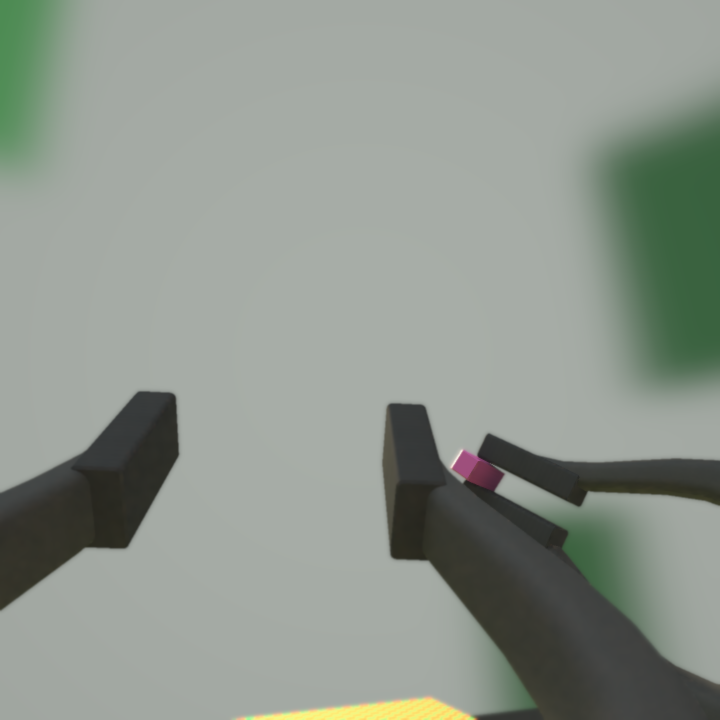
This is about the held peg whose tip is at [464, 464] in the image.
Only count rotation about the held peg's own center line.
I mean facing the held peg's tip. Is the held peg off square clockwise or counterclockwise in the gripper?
Clockwise
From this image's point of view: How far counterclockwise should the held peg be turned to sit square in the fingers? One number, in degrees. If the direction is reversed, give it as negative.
7
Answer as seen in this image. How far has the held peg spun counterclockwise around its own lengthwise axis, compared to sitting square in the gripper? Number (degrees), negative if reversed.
-7
